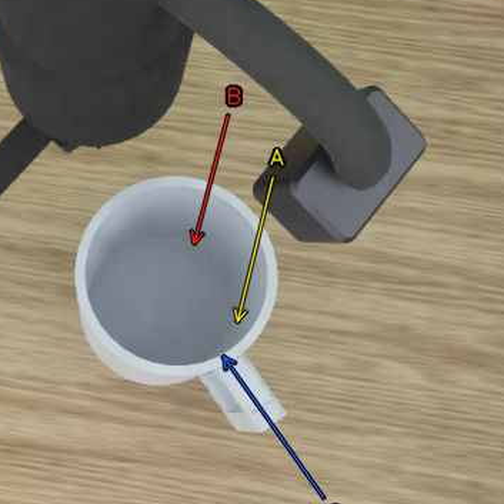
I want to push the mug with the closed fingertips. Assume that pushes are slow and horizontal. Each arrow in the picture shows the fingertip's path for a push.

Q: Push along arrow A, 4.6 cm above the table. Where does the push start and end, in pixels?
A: From (273, 176) to (237, 321)

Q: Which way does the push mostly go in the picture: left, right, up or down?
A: down

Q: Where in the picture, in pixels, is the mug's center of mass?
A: (173, 306)

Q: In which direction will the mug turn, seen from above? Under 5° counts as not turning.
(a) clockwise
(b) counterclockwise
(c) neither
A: a
